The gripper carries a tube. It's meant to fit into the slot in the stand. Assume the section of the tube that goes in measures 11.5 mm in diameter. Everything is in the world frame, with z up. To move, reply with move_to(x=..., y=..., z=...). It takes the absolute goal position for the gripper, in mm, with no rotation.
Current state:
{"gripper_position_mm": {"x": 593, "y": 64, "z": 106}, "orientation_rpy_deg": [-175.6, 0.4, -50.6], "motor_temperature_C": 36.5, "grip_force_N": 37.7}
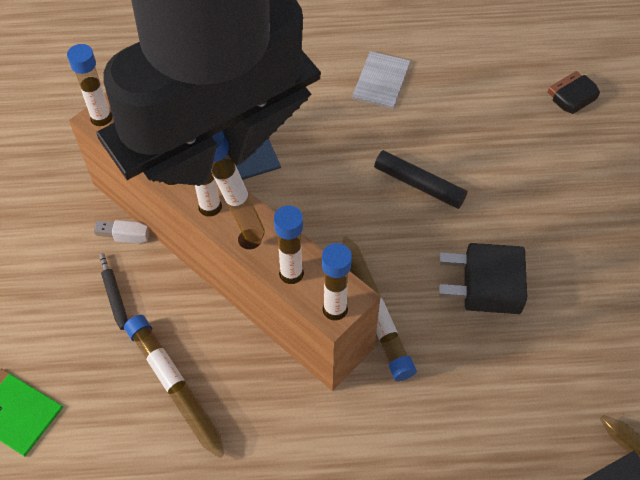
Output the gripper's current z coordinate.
106 mm

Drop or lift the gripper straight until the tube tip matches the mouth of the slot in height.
move_to(x=593, y=64, z=103)
